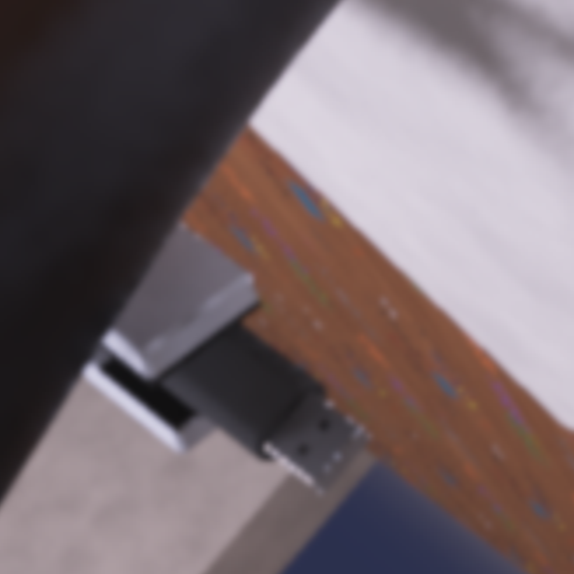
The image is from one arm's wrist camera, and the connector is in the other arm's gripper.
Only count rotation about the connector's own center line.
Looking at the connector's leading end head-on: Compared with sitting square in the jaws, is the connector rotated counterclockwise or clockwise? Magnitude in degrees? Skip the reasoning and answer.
counterclockwise, 18°
